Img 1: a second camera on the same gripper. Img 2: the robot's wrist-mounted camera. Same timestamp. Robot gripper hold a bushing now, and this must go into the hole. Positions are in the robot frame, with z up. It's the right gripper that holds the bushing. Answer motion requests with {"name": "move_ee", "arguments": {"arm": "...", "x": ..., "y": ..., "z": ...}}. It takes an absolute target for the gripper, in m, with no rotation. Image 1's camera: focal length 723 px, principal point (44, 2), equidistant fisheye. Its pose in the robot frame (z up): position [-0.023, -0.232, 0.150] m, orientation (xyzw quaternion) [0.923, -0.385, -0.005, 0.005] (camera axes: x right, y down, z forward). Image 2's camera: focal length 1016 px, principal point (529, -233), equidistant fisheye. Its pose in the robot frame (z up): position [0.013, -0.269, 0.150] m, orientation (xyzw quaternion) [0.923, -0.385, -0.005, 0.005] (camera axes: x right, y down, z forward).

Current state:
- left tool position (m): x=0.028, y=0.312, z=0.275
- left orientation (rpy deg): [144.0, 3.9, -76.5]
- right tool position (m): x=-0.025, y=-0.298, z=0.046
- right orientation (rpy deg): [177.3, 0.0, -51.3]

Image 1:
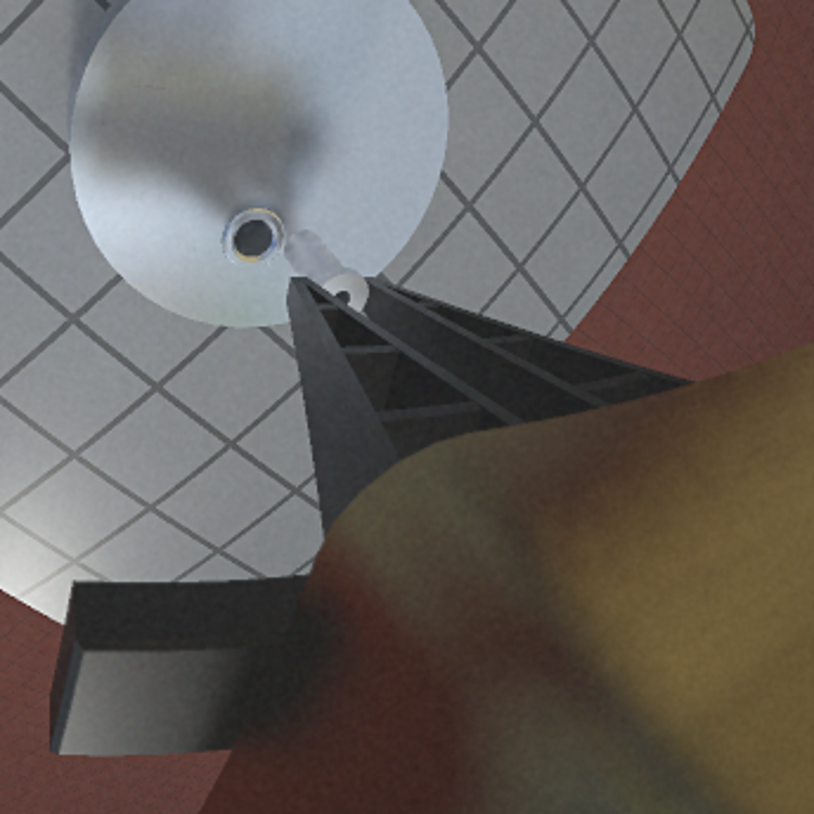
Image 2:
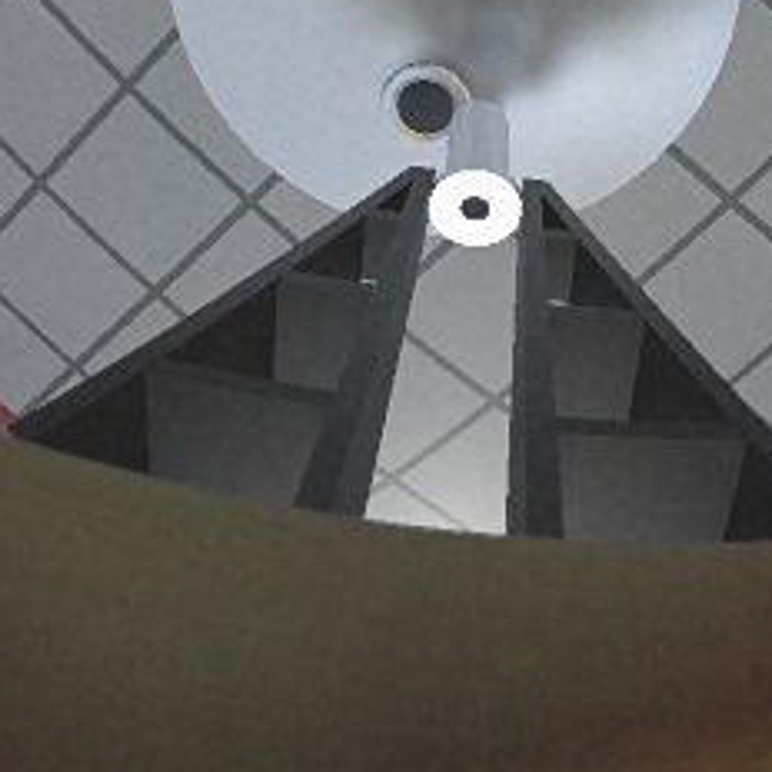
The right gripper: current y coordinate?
-0.298 m

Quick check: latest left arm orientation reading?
[144.0, 3.9, -76.5]

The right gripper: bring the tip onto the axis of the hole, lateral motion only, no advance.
{"name": "move_ee", "arguments": {"arm": "right", "x": -0.030, "y": -0.293, "z": 0.046}}
